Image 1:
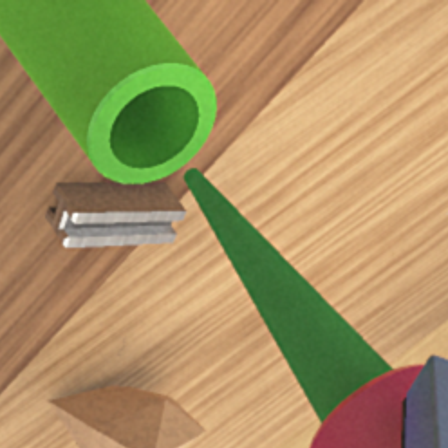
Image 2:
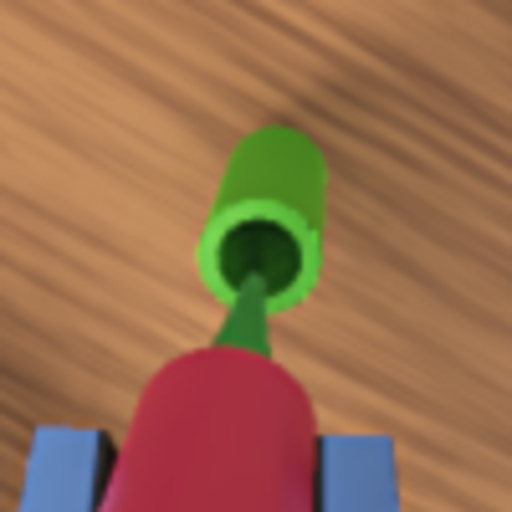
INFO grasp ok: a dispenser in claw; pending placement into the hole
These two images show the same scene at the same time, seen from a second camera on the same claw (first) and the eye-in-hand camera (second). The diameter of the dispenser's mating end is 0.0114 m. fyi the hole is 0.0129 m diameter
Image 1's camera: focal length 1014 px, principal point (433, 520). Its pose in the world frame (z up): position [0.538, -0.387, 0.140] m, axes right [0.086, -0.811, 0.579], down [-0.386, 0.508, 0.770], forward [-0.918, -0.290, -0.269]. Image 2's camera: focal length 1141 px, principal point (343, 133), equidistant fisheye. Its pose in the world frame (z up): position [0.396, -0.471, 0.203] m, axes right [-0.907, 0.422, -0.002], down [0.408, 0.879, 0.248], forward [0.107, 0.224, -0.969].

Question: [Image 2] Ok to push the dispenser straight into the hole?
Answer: Yes. It's lined up and straight, so push it straight in.
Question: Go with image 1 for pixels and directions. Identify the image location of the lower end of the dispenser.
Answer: (191, 174)
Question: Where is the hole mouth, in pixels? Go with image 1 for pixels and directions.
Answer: (155, 128)
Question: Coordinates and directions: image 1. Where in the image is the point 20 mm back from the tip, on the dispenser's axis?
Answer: (274, 285)
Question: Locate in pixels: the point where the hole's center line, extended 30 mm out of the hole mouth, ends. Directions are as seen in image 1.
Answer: (279, 291)
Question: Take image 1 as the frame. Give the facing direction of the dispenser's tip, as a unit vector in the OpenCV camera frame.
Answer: [-0.58, -0.77, 0.27]
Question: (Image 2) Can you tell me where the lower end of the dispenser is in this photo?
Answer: (254, 280)
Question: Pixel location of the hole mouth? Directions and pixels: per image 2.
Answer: (259, 259)
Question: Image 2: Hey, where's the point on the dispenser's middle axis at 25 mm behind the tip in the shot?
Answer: (239, 357)
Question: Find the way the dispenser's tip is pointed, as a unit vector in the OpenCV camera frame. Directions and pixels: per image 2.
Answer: [0.00, -0.25, 0.97]
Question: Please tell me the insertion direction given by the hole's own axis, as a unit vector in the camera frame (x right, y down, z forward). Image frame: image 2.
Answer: [0.00, -0.25, 0.97]
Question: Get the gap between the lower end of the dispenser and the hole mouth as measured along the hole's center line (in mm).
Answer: 9.0
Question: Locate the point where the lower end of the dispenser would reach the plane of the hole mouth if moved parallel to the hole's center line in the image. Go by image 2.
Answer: (259, 258)
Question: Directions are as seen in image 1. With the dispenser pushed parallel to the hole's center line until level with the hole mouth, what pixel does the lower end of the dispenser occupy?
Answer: (155, 128)
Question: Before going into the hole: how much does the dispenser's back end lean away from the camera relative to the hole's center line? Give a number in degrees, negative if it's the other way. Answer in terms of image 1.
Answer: 0
